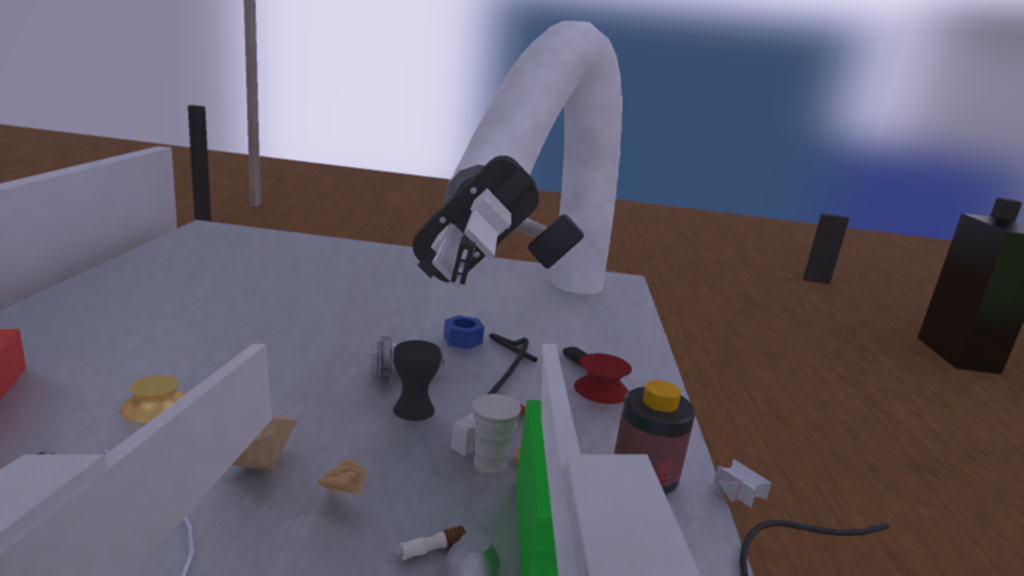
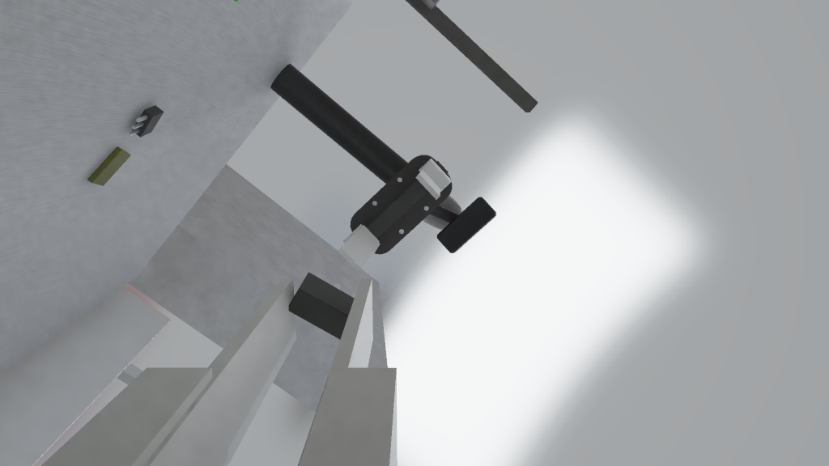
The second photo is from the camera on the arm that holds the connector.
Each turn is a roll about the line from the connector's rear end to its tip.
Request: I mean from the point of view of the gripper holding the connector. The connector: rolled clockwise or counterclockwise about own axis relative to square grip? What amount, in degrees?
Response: 32 degrees clockwise
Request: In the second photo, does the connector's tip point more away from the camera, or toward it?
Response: away
